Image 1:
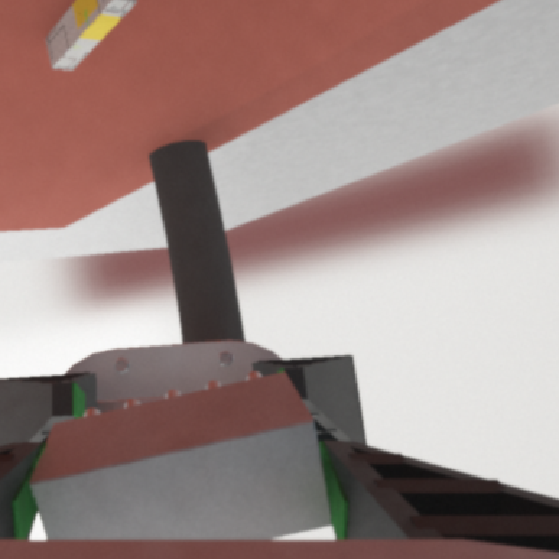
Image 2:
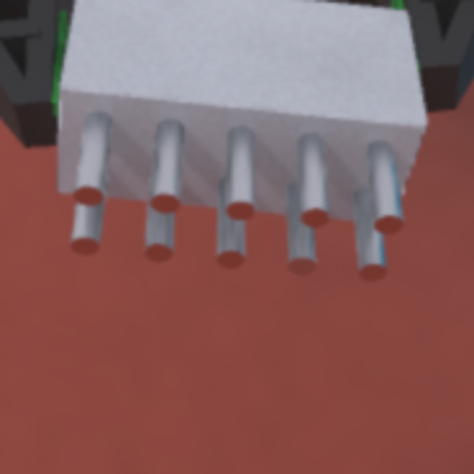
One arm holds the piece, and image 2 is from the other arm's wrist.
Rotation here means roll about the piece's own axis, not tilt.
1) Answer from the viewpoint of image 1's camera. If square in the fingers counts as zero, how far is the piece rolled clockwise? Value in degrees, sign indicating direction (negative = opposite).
-12

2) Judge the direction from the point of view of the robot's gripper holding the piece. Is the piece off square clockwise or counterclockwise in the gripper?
counterclockwise

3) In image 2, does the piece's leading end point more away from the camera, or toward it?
toward

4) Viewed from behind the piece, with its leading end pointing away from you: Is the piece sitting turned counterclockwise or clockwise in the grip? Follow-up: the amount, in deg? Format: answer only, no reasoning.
12 deg counterclockwise

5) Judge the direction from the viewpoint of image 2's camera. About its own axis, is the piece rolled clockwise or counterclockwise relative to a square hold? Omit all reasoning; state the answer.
clockwise

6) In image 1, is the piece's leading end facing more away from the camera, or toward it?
away
